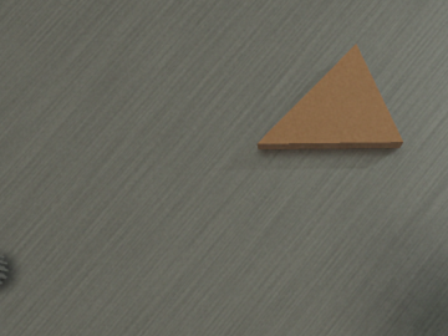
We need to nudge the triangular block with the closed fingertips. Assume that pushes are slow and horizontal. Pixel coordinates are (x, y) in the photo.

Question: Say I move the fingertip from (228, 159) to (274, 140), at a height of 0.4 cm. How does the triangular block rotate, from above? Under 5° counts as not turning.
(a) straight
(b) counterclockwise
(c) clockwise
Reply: a
